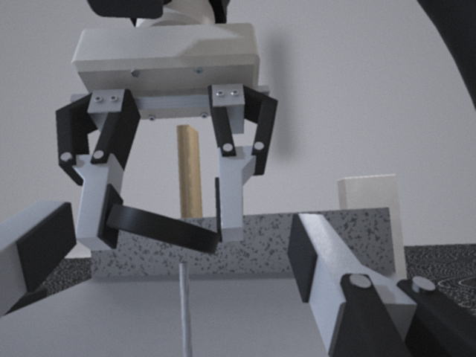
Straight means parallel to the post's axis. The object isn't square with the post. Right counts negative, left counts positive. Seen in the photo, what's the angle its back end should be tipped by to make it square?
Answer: 20°

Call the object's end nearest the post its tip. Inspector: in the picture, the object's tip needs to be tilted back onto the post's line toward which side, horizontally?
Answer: Right

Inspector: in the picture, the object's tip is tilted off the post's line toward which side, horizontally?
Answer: Left

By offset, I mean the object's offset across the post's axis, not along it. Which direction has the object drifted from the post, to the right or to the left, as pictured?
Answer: It has drifted to the left.

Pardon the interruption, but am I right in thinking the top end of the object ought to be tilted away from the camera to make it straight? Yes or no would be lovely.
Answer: No
